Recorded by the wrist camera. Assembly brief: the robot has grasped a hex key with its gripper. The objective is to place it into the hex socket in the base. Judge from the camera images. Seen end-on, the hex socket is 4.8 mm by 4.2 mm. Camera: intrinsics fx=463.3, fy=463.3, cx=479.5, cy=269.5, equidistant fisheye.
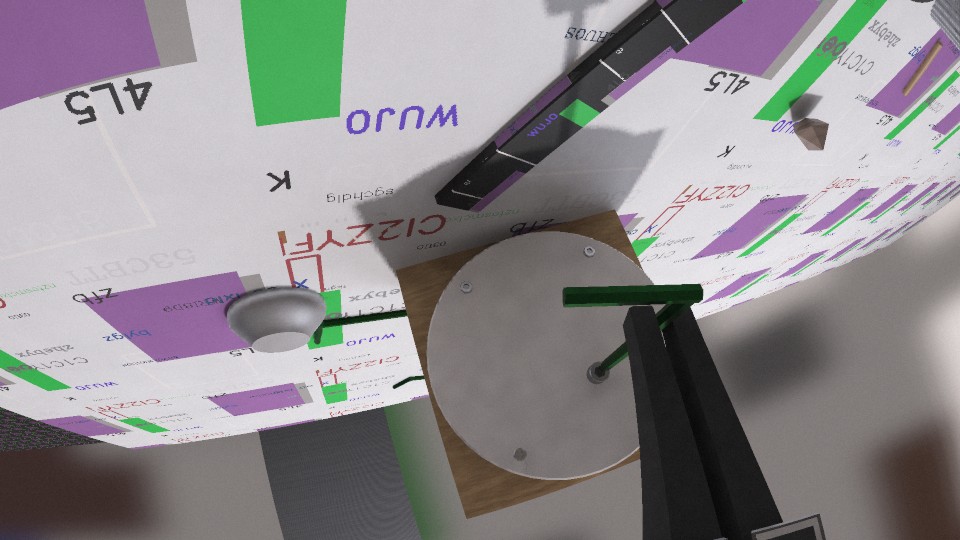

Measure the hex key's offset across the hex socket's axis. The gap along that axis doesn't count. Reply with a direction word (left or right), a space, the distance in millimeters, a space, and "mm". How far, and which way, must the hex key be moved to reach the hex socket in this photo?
left 1 mm

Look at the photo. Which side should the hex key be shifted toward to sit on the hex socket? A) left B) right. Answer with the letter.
A

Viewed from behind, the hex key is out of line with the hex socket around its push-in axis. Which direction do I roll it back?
Counterclockwise

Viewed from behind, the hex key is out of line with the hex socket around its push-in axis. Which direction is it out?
Clockwise

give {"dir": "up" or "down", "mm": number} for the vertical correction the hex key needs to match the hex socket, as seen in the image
{"dir": "down", "mm": 1}
